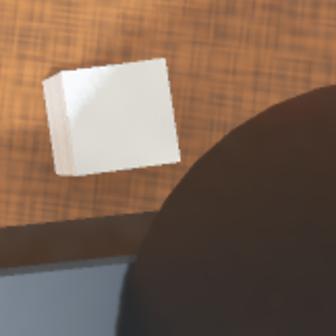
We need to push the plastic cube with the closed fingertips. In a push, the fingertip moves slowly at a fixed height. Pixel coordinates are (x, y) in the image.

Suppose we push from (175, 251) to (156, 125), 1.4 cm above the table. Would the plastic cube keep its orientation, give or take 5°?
No

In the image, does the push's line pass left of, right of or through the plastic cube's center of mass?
Right of it

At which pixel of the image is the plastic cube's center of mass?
(107, 119)

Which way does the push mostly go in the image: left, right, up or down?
up
